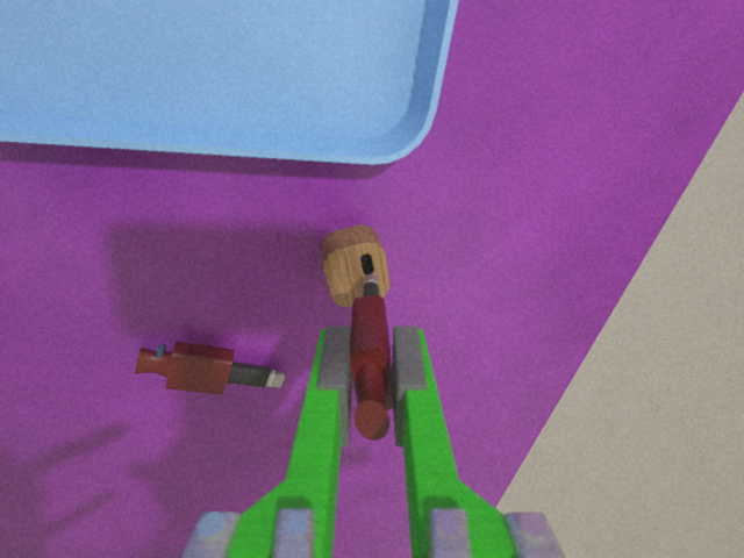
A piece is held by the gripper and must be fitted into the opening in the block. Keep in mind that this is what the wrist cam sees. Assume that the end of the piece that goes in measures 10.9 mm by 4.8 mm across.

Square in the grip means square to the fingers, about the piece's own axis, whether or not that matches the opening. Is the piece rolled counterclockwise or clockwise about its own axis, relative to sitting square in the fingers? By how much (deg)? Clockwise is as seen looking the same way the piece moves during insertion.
counterclockwise, 7 deg

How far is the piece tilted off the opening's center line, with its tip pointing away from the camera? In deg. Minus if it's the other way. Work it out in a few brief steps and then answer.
If it were straight, the piece would be seen about 37° from end-on
It's seen about 31° from end-on
Its rear end leans 37 - 31 = 6° toward the camera, so its tip points away from the camera
=> 6

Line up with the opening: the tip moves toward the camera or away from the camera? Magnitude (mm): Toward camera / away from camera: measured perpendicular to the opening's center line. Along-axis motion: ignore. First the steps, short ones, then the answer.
Tip at [372, 284], opening at [367, 264]
Gap along the axis ≈ 9.2 mm
Pushed straight in, it lands at [368, 272]
Its miss has a component of 8.2 px away from the camera
Scale that way ≈ 1.85 px/mm
Offset = 8.2 / 1.85 = 4.4 mm
=> toward, 4.4 mm
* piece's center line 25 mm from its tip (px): [372, 319]
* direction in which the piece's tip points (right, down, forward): [0.00, -0.51, 0.86]
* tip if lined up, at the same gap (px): [371, 276]
